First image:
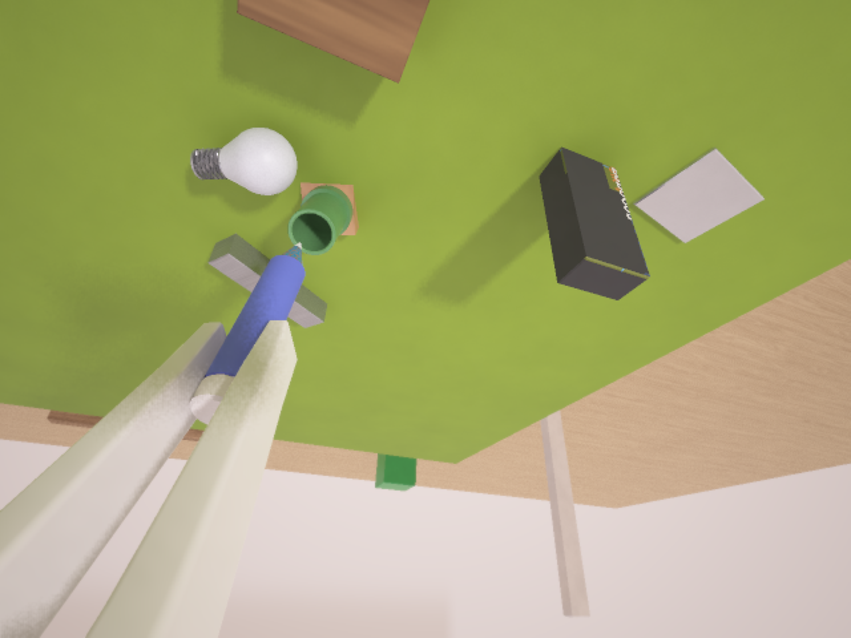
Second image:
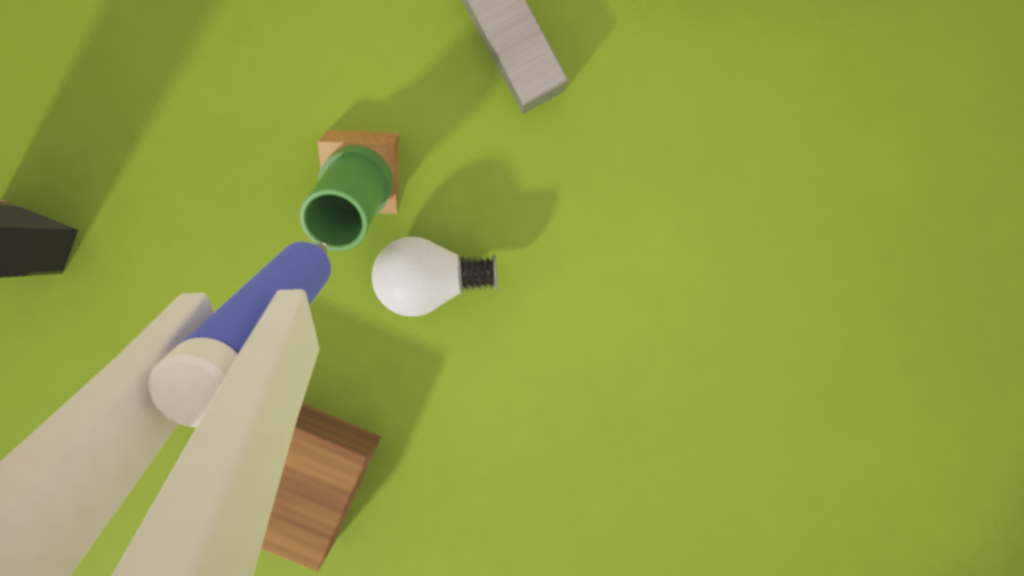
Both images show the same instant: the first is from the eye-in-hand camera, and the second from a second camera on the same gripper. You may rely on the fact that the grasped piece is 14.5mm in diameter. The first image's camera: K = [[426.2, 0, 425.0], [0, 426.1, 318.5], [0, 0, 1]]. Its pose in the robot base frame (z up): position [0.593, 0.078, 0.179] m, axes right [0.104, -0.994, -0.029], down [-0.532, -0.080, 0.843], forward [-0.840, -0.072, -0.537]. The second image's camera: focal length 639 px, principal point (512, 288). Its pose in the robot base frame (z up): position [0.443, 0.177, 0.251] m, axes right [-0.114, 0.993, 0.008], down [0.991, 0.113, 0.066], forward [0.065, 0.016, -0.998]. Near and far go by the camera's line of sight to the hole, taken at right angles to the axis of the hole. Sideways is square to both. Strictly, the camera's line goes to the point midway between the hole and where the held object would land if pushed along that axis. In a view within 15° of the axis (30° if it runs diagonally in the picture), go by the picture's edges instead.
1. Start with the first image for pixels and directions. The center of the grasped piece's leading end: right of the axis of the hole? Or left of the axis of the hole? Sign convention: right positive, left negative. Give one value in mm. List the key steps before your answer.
Leading end at (299, 244), hole at (311, 232)
Gap along the axis ≈ 16.2 mm
Pushed straight in, it lands at (308, 231)
Its miss has a component of 2.5 px left
Scale that way ≈ 2.14 px/mm
Offset = 2.5 / 2.14 = 1.2 mm
Answer: -1.2

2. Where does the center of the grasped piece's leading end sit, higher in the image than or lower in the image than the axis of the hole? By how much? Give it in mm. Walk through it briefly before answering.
Leading end at (299, 244), hole at (311, 232)
Gap along the axis ≈ 16.2 mm
Pushed straight in, it lands at (308, 231)
Its miss has a component of 1.1 px up in the image
Scale that way ≈ 2.09 px/mm
Offset = 1.1 / 2.09 = 0.5 mm
Answer: Higher, 0.5 mm

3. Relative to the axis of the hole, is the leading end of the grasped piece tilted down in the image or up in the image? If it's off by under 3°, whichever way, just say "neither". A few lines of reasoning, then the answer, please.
Leading end at (299, 244)
50 mm back along its center line: (262, 319)
If it were straight, that would be at (259, 297)
The difference has a component of 23.7 px down in the image
At about 2.66 px/mm, that's 23.7 / 2.66 = 8.9 mm
Its tail end leans asin(8.9 / 50) = 10° that way, so its leading end points up in the image
Answer: Up
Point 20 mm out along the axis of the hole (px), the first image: (300, 248)
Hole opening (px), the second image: (333, 221)
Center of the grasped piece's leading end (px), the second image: (324, 245)
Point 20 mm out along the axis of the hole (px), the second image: (316, 249)
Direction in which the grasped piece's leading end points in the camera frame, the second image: [-0.01, -0.35, 0.94]
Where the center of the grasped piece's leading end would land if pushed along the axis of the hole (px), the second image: (337, 222)
